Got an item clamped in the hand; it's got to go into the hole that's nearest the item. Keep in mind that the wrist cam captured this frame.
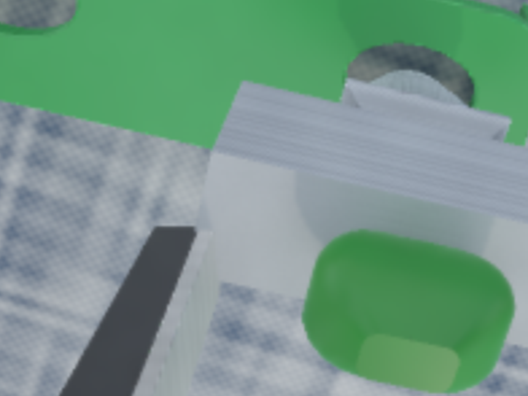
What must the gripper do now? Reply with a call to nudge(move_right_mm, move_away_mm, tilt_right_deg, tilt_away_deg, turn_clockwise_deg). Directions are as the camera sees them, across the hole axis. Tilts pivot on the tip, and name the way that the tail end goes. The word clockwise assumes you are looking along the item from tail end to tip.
nudge(-0.2, 0.0, 0, 0, 0)

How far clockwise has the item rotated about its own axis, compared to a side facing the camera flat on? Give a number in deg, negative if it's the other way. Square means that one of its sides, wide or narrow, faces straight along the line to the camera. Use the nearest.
14

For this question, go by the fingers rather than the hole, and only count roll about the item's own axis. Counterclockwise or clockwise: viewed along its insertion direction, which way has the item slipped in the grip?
It has slipped clockwise in the grip.

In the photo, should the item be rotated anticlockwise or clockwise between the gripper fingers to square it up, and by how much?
It should be rotated 15° anticlockwise between the fingers.

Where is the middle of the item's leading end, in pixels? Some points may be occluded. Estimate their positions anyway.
[411, 91]

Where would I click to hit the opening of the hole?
[410, 88]

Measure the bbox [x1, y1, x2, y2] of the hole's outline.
[345, 44, 475, 130]

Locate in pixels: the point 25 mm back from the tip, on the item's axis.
[410, 164]

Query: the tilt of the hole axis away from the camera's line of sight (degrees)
28 degrees

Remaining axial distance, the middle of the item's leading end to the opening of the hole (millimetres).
1.4 mm

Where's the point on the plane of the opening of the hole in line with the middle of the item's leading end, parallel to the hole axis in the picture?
[411, 88]

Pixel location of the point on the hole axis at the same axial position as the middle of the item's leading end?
[410, 91]

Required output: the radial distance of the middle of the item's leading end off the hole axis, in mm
0.2 mm
